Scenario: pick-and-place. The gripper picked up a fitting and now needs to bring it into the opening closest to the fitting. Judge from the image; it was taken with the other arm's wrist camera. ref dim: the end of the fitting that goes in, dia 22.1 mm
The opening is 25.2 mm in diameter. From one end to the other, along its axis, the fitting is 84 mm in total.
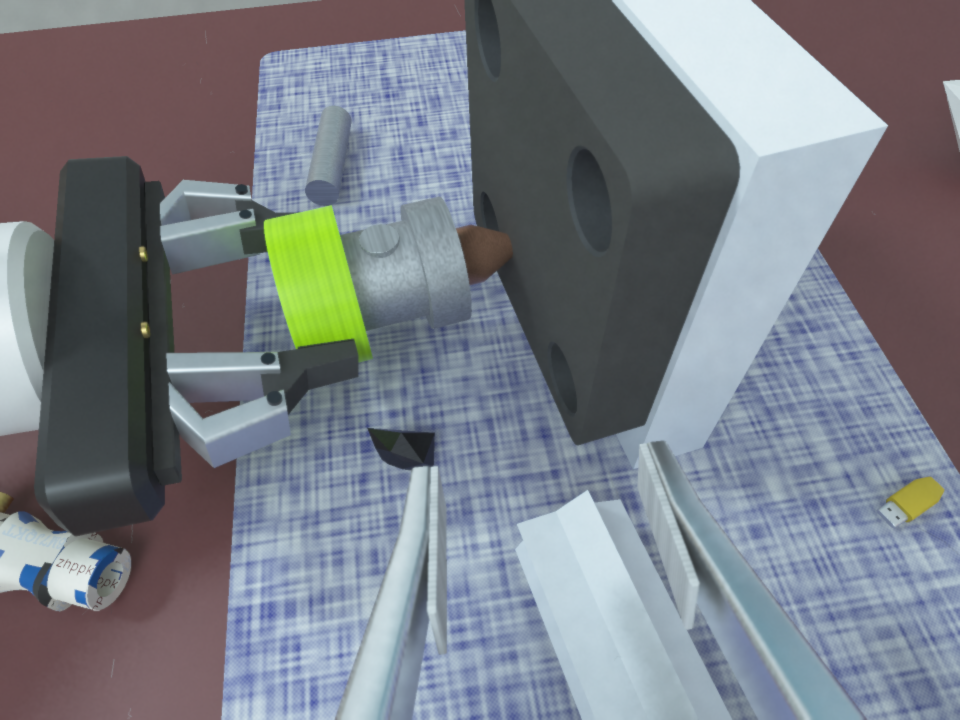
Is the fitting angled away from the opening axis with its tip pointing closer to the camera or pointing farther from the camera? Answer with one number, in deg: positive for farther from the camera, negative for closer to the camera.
0
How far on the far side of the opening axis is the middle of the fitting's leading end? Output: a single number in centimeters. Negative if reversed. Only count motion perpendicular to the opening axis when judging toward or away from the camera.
-2.42
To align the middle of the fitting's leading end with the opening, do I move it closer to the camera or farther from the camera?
farther
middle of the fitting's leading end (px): (508, 245)
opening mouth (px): (490, 224)
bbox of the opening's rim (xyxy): [481, 194, 499, 254]
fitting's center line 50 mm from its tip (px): (380, 276)
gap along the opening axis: 0.02 cm
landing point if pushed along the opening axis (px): (509, 245)
